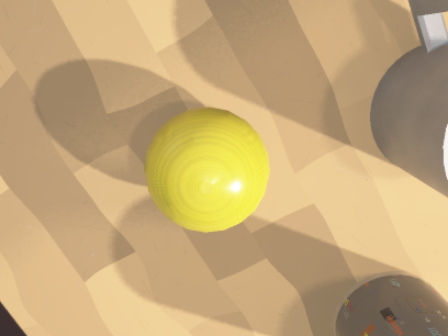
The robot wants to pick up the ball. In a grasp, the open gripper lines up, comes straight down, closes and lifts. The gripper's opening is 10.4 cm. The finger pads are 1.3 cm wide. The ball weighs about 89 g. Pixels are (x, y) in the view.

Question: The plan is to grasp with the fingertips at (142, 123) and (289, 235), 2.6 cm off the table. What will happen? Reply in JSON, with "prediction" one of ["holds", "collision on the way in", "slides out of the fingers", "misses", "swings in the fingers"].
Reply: {"prediction": "holds"}
